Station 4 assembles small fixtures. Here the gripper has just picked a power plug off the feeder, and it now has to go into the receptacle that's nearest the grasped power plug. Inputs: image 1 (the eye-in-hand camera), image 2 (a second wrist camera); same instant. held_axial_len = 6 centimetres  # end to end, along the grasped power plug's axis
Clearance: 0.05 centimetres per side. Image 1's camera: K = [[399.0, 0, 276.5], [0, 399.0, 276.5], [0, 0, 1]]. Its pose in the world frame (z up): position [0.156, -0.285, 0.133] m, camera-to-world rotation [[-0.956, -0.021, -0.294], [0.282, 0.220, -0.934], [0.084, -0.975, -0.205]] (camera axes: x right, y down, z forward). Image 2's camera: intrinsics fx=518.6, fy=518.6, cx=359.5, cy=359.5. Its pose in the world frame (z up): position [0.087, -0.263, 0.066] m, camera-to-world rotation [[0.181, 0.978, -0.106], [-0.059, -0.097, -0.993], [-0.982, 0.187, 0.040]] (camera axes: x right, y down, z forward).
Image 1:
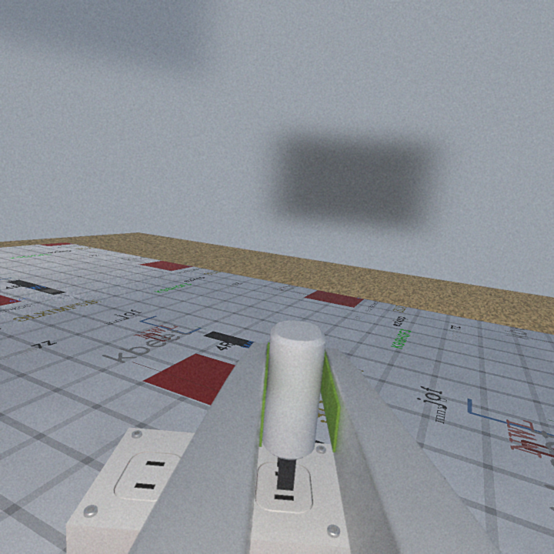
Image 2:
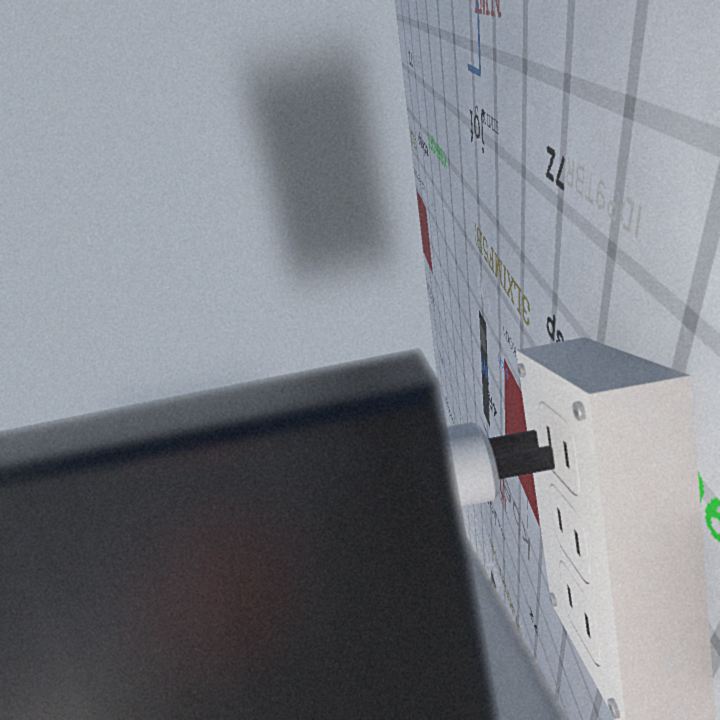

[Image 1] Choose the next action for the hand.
It's lined up and straight, so slide it straight in.
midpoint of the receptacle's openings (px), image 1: (284, 485)
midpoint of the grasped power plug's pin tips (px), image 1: (284, 477)
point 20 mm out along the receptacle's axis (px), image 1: (288, 439)
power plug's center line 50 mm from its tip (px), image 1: (295, 357)
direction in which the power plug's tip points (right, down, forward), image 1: [-0.08, 0.98, 0.20]
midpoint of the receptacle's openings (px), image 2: (557, 446)
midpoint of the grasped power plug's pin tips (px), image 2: (545, 448)
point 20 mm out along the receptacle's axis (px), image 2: (485, 459)
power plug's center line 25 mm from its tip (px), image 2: (456, 464)
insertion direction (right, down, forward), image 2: [0.98, -0.19, -0.04]
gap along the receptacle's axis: 3.4 mm
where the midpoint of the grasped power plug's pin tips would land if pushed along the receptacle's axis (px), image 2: (557, 446)
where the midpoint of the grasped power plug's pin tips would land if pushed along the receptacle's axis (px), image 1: (284, 485)
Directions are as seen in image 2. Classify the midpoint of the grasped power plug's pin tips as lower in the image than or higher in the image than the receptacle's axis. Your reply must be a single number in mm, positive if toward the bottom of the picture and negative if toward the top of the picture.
0.0
